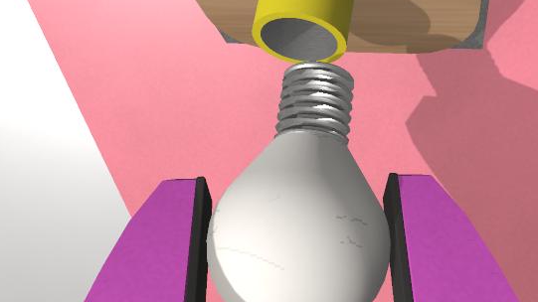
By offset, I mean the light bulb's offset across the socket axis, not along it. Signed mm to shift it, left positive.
4.3 mm
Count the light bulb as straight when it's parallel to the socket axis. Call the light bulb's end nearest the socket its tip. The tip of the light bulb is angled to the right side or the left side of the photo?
It is angled to the left side.
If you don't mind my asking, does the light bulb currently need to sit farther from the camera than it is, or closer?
closer
